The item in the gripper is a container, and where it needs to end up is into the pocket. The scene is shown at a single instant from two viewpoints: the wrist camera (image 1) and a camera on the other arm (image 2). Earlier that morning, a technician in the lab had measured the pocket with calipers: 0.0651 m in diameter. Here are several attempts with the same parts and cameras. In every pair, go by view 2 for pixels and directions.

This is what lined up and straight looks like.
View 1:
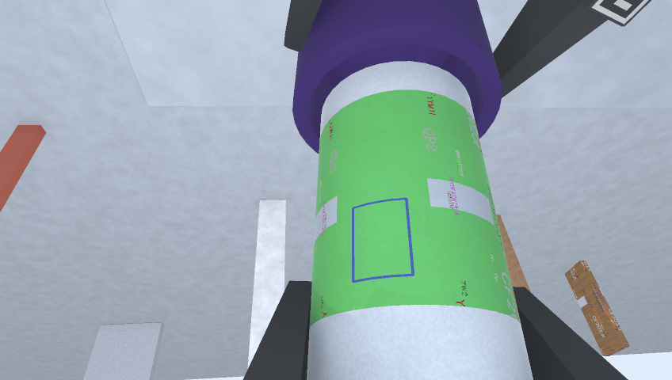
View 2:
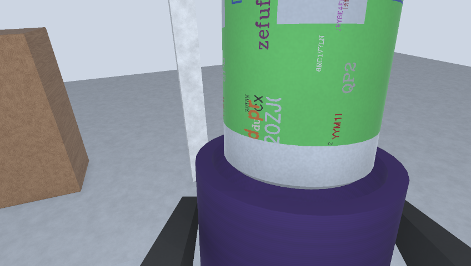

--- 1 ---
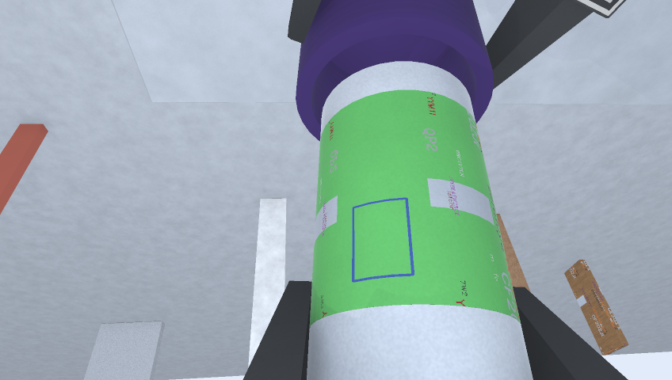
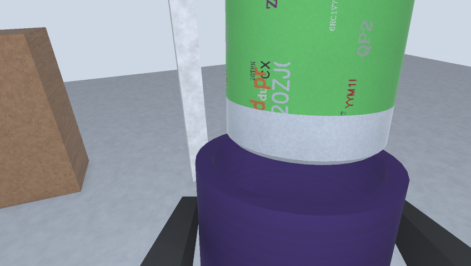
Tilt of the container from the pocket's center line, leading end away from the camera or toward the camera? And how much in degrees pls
0°
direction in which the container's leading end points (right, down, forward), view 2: [0.00, 0.95, 0.32]

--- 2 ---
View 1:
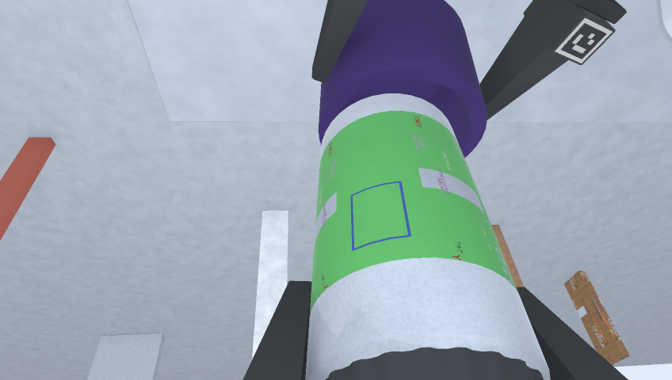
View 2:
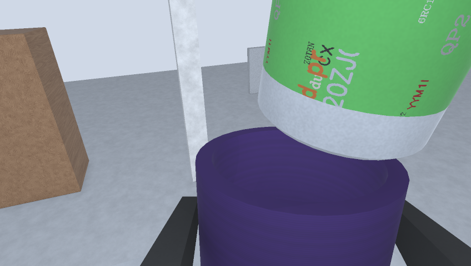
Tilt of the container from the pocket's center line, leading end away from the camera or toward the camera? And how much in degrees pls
12° away
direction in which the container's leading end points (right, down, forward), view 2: [-0.09, 0.84, 0.54]

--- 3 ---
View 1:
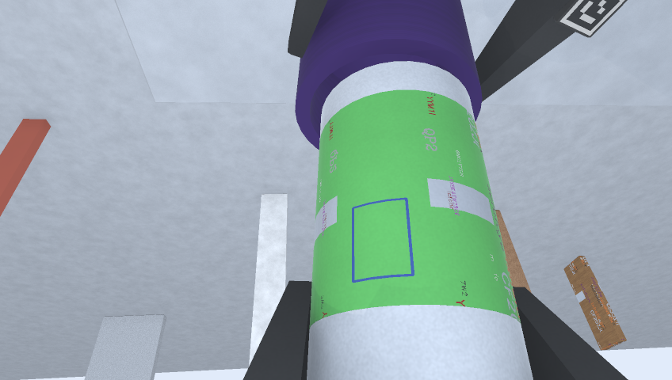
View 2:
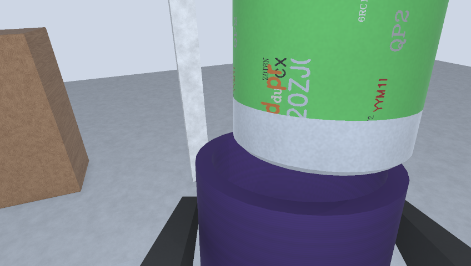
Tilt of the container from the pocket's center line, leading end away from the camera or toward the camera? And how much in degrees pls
1° away
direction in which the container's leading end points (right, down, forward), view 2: [0.00, 0.94, 0.33]

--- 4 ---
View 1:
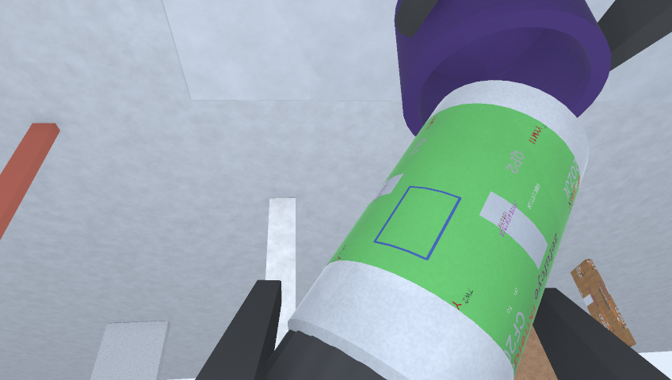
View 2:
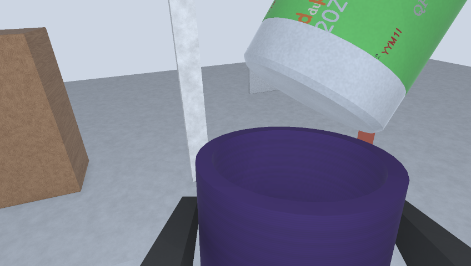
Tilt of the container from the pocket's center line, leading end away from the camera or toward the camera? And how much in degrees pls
18° toward
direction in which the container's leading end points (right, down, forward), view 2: [-0.49, 0.86, 0.11]

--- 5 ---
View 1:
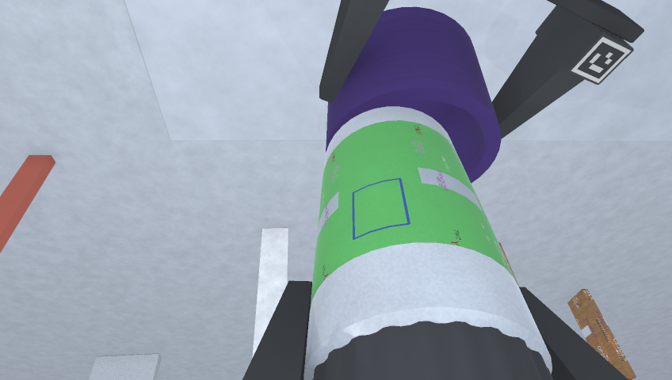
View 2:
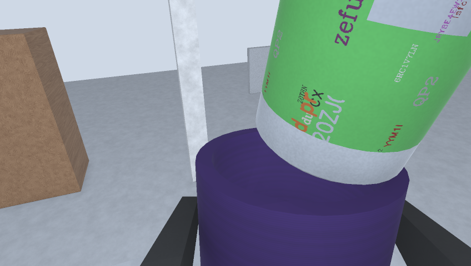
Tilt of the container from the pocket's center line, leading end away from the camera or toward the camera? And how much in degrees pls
15° away
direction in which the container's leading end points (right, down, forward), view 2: [-0.13, 0.80, 0.58]
